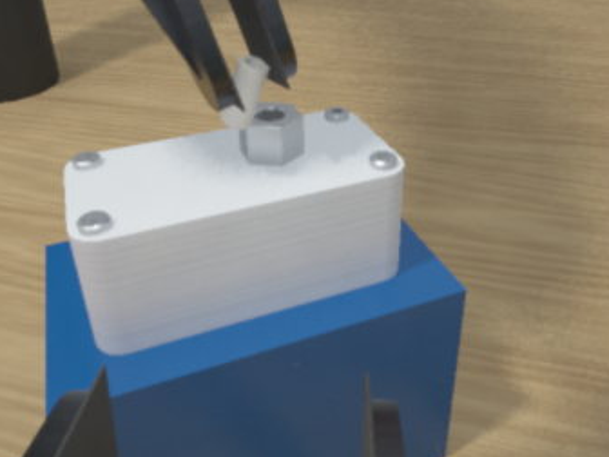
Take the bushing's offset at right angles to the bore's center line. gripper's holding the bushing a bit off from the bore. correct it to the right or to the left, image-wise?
to the right
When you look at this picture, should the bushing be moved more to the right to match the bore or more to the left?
right
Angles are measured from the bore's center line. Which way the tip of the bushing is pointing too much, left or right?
It points too much to the left.
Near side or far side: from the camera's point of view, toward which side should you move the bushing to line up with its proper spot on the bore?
Far side
